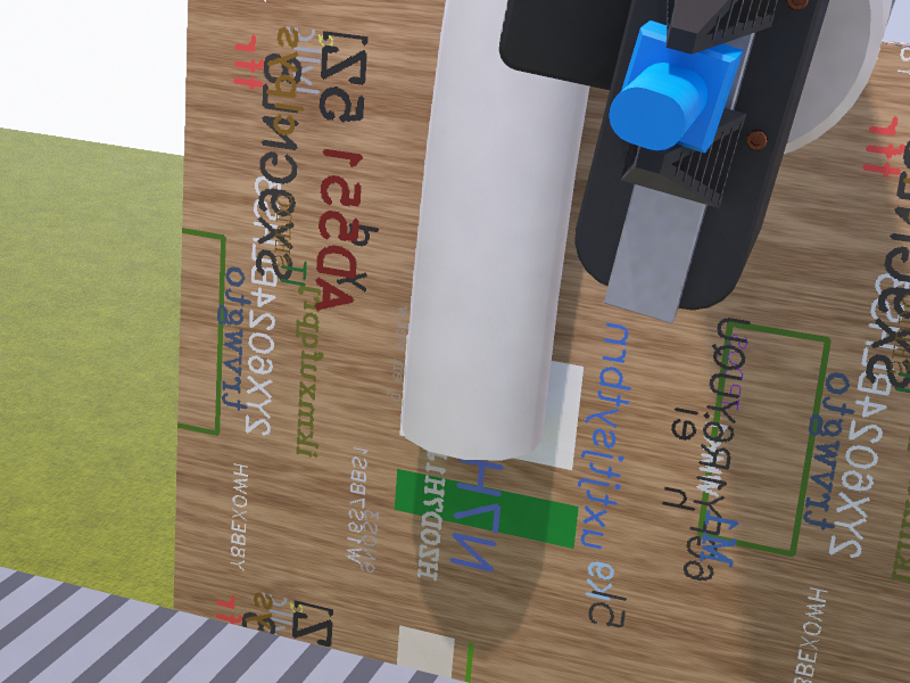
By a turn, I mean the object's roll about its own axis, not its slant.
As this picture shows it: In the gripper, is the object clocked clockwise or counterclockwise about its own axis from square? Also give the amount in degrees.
3° clockwise
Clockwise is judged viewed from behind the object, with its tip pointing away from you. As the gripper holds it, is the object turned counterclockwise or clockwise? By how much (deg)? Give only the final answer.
3° counterclockwise
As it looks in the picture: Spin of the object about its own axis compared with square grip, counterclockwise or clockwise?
Clockwise
